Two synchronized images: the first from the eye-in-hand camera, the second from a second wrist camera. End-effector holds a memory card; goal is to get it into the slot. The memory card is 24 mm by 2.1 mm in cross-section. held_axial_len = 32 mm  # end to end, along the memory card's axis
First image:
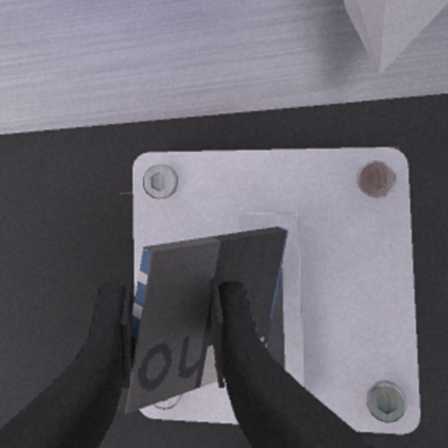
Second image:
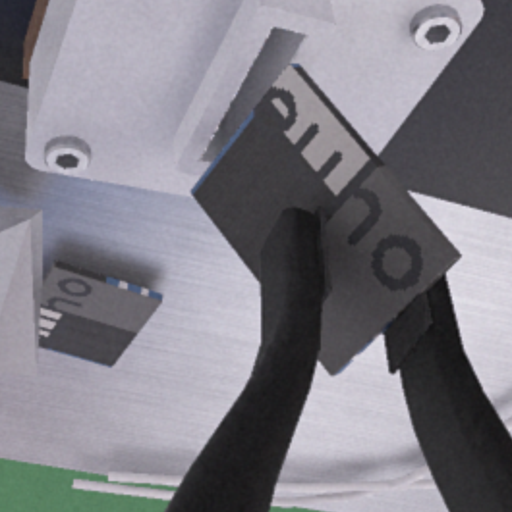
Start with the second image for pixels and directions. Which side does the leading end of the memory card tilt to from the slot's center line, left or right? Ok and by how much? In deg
left, 30°

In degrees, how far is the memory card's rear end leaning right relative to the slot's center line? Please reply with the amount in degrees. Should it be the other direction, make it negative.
30

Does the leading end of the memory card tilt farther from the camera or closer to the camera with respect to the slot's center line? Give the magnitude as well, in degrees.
closer, 15°

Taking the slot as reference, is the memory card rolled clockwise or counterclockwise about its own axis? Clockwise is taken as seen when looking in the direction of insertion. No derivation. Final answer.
clockwise

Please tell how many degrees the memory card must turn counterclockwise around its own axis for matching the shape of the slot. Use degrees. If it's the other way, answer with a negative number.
15

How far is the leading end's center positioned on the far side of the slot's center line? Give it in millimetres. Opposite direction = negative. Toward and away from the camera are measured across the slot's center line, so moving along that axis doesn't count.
2.1

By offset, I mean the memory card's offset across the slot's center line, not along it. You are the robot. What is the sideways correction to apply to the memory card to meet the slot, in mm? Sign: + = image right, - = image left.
+1.5 mm

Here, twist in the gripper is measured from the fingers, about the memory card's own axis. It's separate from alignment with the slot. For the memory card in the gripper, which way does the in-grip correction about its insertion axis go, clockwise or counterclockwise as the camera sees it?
counterclockwise

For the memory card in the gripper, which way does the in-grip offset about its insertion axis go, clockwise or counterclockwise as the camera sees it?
clockwise
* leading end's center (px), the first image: (271, 295)
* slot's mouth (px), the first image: (270, 308)
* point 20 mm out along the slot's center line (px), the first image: (261, 333)
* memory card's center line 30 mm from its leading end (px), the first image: (144, 328)
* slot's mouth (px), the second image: (249, 103)
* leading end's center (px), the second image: (241, 129)
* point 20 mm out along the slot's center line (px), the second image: (264, 227)
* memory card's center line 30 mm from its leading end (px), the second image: (384, 307)
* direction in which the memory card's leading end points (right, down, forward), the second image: [-0.59, -0.75, 0.29]
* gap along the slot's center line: 2.5 mm
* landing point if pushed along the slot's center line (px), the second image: (239, 115)
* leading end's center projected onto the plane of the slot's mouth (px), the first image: (272, 293)
